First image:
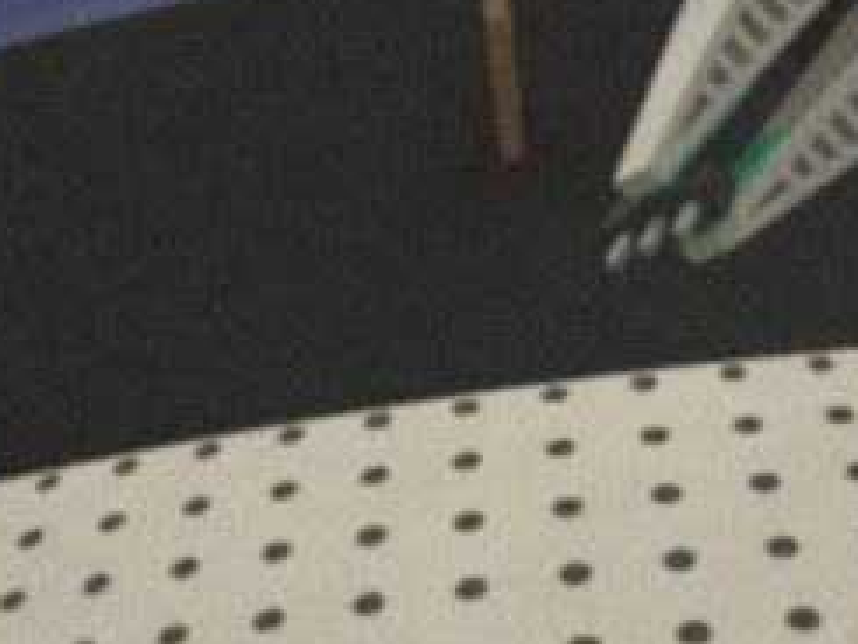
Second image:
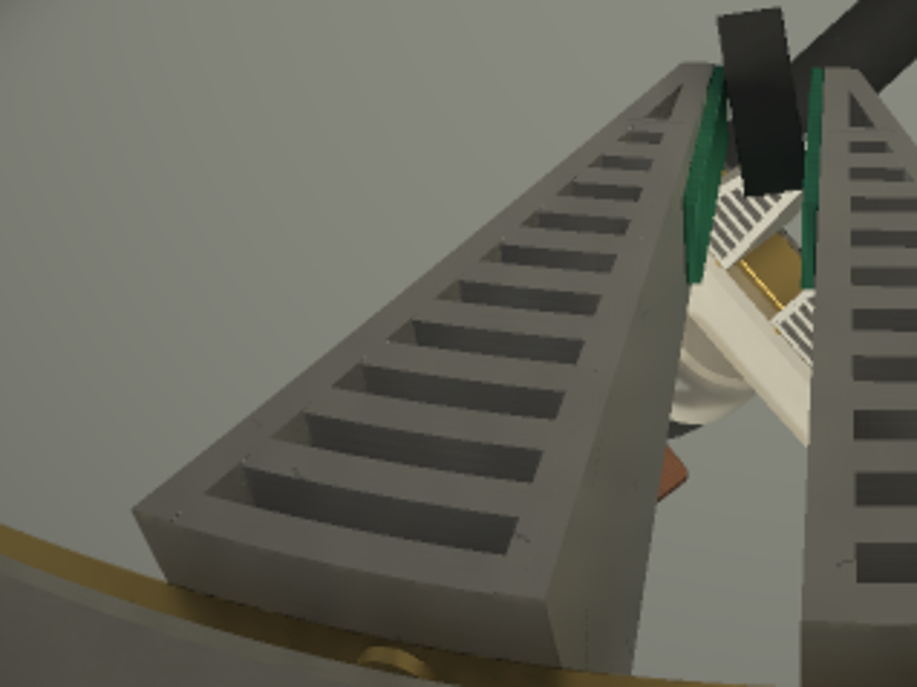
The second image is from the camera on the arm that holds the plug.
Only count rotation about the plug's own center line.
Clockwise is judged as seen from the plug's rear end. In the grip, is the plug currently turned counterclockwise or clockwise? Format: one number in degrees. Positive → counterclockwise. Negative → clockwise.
+11

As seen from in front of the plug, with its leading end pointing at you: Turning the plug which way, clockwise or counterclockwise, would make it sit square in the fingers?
counterclockwise
